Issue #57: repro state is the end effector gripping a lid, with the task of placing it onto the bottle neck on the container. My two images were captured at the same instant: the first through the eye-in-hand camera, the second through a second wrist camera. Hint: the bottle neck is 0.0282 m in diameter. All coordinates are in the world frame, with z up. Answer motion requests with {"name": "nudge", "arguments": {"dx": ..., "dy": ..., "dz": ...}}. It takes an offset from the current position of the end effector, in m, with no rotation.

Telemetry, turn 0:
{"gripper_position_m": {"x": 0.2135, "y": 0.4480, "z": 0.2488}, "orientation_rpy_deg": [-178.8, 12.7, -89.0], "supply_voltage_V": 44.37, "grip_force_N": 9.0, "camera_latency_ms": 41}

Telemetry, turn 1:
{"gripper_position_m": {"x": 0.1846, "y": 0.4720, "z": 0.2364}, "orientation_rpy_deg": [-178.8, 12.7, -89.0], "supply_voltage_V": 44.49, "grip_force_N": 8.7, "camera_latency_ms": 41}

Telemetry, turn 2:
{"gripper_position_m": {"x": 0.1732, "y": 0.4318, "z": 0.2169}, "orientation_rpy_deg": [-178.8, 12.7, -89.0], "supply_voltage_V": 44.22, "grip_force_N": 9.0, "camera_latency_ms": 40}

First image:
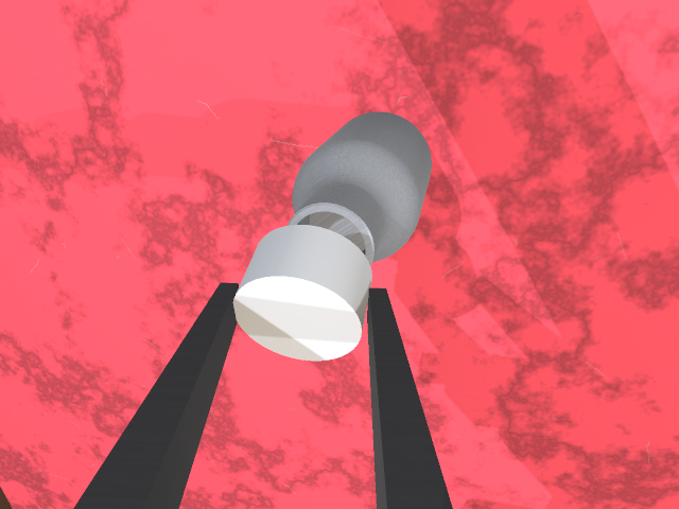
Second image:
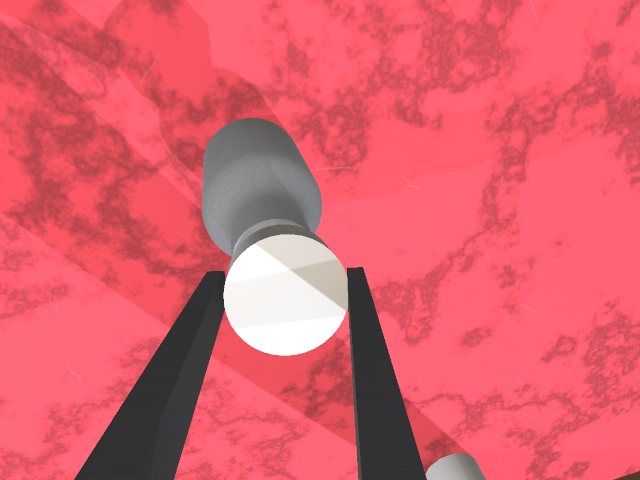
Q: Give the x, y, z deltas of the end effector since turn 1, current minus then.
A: {"x": -0.0114, "y": -0.0402, "z": -0.0195}
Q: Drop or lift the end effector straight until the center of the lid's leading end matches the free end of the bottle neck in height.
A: {"name": "nudge", "arguments": {"dx": 0.0000, "dy": 0.0000, "dz": -0.0136}}
